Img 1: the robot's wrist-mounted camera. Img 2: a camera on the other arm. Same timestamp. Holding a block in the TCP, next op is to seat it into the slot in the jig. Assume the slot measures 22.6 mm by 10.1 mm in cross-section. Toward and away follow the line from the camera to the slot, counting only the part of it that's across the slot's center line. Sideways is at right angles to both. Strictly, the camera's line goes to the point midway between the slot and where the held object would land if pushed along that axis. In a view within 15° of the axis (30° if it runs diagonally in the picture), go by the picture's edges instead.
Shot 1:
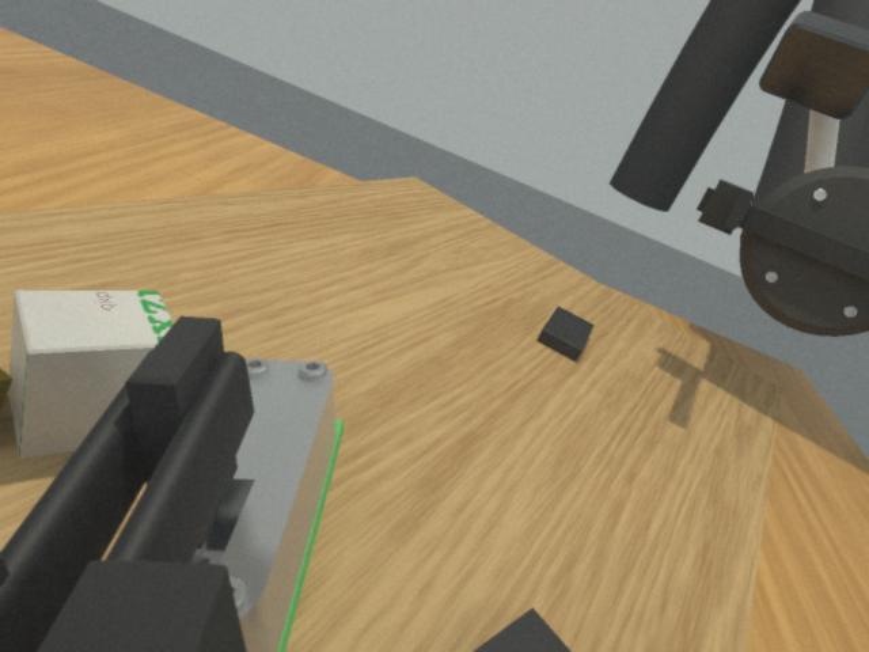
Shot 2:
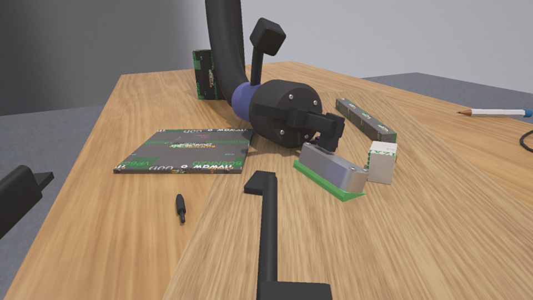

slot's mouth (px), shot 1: x=209, y=521
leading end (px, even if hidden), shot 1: x=201, y=507
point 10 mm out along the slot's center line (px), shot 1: x=200, y=479
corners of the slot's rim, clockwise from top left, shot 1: x=204, y=477, x=255, y=479, x=215, y=574, x=154, y=571
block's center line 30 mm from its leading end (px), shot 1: x=180, y=366
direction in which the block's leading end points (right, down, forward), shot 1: [-0.06, 0.88, 0.47]
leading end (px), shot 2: x=325, y=148
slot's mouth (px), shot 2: x=323, y=151
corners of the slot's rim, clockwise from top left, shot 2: x=312, y=146, x=320, y=147, x=334, y=155, x=326, y=154
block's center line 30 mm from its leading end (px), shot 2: x=334, y=119
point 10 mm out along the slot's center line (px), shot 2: x=326, y=141
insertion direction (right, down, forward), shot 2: [-0.26, 0.94, 0.24]
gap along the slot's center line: 3 mm
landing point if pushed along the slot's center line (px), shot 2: x=325, y=151
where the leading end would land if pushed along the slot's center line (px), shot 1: x=203, y=517

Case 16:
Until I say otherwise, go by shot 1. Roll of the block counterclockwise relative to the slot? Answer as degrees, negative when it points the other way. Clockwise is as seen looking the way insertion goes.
0

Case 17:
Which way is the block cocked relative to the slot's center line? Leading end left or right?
left

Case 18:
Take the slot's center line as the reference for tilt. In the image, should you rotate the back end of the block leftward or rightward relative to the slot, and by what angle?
Leftward, 2°

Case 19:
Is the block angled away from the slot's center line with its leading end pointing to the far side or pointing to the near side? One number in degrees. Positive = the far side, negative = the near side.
1

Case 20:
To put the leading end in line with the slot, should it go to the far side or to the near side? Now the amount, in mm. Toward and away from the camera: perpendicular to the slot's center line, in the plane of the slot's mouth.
near side, 1 mm

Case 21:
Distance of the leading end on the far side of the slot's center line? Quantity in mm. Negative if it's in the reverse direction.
1

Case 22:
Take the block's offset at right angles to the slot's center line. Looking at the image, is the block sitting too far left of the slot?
Yes

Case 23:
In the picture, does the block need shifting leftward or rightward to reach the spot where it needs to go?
It needs shifting rightward.
